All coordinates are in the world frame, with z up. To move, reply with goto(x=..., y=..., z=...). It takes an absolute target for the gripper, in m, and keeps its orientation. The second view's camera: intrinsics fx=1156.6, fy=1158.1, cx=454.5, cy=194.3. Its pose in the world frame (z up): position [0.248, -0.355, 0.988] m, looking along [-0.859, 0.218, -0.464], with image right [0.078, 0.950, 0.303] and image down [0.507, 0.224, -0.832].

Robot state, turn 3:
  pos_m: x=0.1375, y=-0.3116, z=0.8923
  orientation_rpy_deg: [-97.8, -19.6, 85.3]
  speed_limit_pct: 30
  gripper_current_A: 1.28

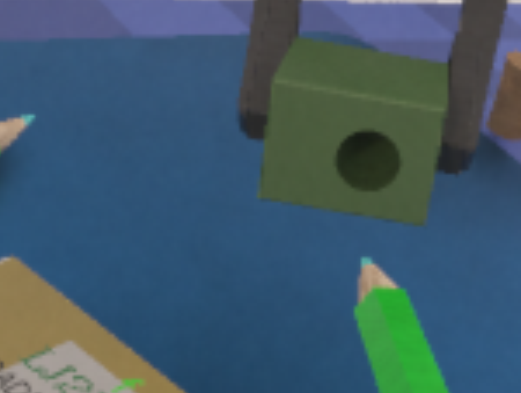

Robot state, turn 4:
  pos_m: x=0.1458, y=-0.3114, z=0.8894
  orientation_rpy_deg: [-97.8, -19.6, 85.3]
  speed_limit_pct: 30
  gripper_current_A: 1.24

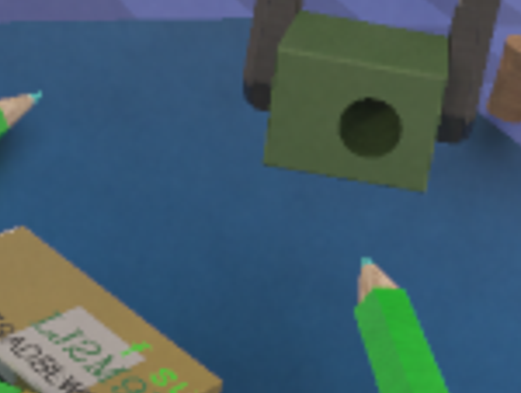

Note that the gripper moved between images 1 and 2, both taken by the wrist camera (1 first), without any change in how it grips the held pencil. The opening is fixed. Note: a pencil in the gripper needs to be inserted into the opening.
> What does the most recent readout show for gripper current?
1.24 A
